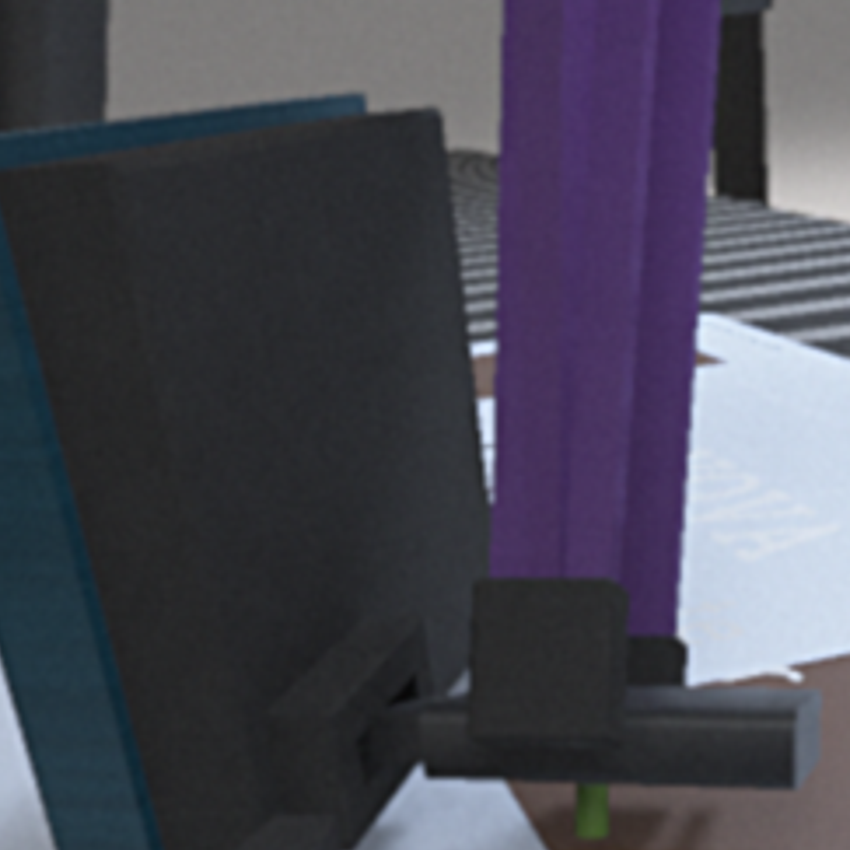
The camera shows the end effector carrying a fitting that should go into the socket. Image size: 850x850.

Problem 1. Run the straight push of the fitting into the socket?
Not yet. Roll the fitting 18.3° counterclockwise, as seen from its back end. Then slide it straight in.
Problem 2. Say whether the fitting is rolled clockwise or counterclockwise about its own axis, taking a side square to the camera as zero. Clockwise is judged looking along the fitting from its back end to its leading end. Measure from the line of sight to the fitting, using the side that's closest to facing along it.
counterclockwise
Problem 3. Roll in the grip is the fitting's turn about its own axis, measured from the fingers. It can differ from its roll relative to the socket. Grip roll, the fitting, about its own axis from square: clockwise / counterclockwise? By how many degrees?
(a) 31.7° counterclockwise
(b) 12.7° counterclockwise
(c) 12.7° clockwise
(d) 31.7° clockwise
b
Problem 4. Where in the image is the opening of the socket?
(391, 727)
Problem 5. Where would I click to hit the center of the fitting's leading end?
(400, 728)
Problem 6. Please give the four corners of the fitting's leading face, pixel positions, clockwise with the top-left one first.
(368, 713), (427, 697), (428, 741), (370, 762)
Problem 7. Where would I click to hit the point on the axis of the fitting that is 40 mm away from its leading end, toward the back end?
(746, 735)
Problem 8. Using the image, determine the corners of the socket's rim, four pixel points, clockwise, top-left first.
(415, 672), (422, 716), (365, 788), (356, 740)
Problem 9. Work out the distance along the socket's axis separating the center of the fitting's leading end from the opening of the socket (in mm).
1.1 mm
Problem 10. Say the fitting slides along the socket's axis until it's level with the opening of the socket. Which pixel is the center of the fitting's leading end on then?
(391, 727)
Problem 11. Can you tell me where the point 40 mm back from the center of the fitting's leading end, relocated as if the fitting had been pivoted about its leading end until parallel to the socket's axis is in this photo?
(746, 735)
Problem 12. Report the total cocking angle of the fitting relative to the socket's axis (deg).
0.0°
